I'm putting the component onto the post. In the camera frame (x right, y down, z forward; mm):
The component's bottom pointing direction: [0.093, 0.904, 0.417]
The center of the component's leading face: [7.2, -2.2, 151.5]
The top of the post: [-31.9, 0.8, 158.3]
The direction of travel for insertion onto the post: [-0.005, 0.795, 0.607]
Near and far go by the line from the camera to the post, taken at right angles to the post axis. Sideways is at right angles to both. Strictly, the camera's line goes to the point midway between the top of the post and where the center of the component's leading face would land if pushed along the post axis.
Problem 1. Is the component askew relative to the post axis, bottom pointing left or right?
Right

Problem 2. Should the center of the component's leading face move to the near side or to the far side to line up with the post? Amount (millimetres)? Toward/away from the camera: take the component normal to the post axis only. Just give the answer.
7.3 mm to the far side

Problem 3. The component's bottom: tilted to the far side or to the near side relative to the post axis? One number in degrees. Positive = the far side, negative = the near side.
-13

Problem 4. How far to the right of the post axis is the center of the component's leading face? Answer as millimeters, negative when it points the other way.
38.6
